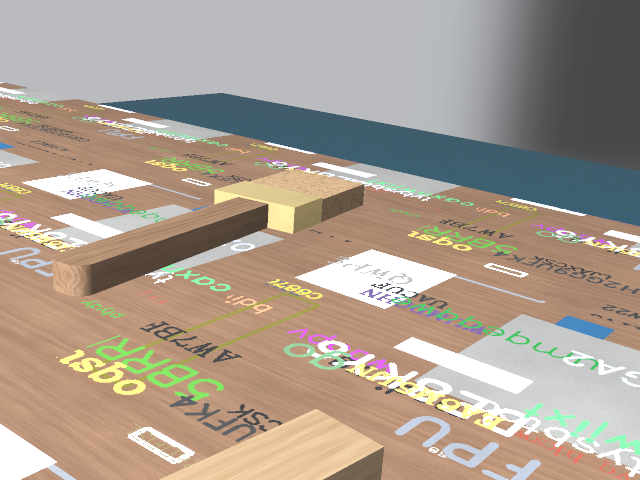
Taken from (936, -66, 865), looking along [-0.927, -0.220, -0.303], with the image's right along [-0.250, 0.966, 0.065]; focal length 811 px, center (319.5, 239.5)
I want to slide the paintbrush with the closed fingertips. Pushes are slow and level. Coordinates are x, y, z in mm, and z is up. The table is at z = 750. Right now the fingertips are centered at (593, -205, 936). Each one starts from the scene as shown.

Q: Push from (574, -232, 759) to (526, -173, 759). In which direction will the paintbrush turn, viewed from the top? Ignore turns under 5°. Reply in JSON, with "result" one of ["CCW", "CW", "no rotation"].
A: {"result": "CW"}

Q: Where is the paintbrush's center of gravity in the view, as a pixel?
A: (248, 213)

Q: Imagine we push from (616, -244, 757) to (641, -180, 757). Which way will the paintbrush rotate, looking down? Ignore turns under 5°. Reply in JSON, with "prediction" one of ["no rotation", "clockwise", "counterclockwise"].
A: {"prediction": "counterclockwise"}
